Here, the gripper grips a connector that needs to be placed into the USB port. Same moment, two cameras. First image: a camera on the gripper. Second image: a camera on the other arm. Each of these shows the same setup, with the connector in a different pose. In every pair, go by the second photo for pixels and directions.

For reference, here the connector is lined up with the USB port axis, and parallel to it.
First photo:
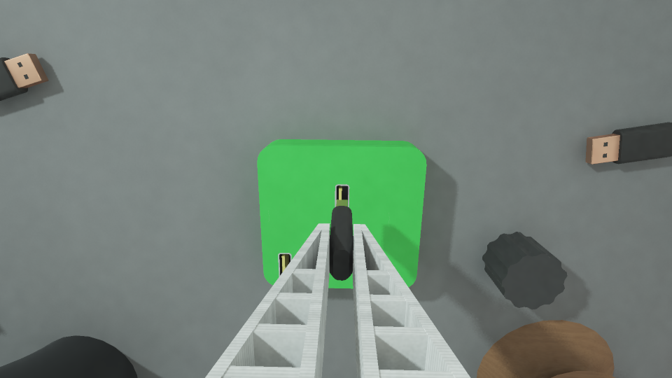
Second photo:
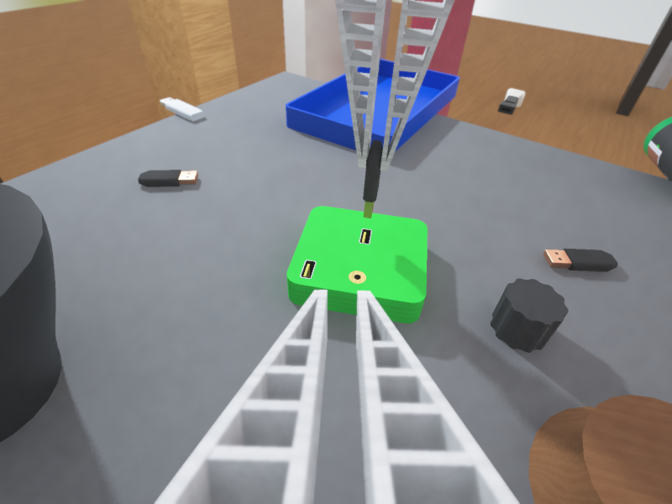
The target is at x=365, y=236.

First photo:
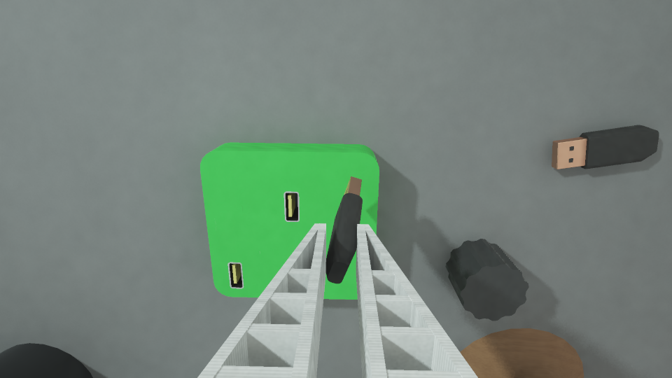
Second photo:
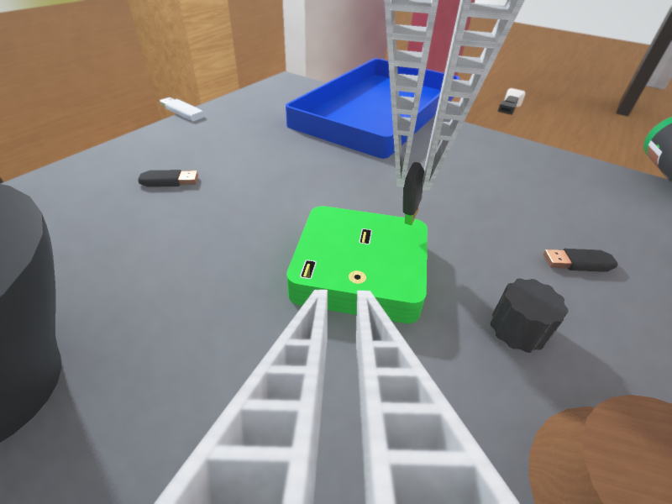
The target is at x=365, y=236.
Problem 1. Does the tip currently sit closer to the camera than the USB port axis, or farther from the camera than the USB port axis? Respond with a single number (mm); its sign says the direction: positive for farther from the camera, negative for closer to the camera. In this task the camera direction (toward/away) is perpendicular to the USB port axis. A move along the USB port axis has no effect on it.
12.2

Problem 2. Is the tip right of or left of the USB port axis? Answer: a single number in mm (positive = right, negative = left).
24.9

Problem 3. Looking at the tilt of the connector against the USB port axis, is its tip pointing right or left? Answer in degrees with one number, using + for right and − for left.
6

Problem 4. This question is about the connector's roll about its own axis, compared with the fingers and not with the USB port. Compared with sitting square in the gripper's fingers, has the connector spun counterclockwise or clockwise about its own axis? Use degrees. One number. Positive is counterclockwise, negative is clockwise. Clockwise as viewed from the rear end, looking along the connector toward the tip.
-15

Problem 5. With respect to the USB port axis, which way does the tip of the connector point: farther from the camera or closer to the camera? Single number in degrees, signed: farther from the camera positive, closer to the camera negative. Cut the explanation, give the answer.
18
